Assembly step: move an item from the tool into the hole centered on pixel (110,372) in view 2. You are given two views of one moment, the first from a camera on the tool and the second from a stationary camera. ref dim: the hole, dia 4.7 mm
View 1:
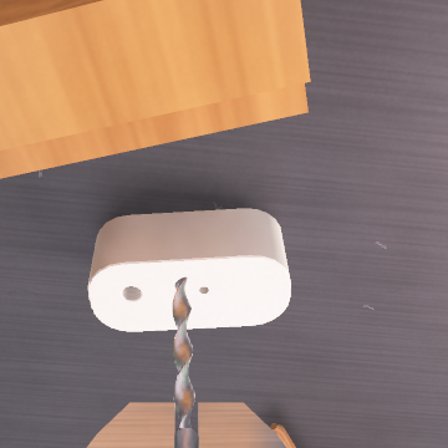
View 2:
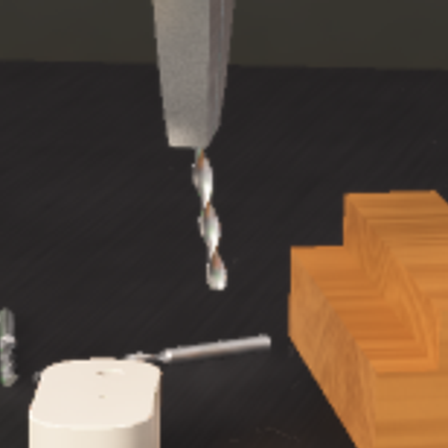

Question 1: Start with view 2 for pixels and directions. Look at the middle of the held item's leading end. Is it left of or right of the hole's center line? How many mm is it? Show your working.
Leading end at (217, 286), hole at (110, 372)
Gap along the axis ≈ 20.1 mm
Pushed straight in, it lands at (215, 392)
Its miss has a component of 105.7 px right
Scale that way ≈ 5.24 px/mm
Offset = 105.7 / 5.24 = 20.2 mm
So: 20.2 mm right
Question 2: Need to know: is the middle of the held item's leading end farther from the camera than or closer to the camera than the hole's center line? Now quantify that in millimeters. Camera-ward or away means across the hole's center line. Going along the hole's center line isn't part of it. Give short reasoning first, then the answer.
View 2: leading end at (217, 286), hole at (110, 372)
View 1: leading end at (181, 282), hole at (131, 294)
Let g be the gap along the axis, d the offset away from view 2's camera, and s the offset to the right in view 2
s ≈ 20.2 mm
In view 2 it looks 15.6 mm out along the axis: 0.97 g + 0.26 d = 15.6
In view 1 it looks 9.3 mm across the axis (right is positive): -0.97 d - 0.25 s = 9.3
Solving: g = 20.0 mm, d = -14.8 mm
So: 14.8 mm closer
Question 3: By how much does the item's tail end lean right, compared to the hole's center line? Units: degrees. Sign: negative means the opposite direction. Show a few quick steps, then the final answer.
Leading end at (217, 286)
20 mm back along its center line: (203, 181)
If it were straight, that would be at (219, 179)
The difference has a component of 16.6 px left
At about 5.47 px/mm, that's 16.6 / 5.47 = 3.0 mm
Its tail end leans asin(3.0 / 20) = 9° that way, so its leading end points right
So: -9
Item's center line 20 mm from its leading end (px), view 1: (183, 370)
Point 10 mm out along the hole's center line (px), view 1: (128, 323)
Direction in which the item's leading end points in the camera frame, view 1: [-0.03, -0.75, 0.66]
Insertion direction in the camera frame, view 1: [0.00, -0.64, 0.77]
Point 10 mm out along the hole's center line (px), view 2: (110, 322)
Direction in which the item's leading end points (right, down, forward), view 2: [0.19, 0.91, 0.37]
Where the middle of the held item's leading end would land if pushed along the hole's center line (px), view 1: (181, 220)
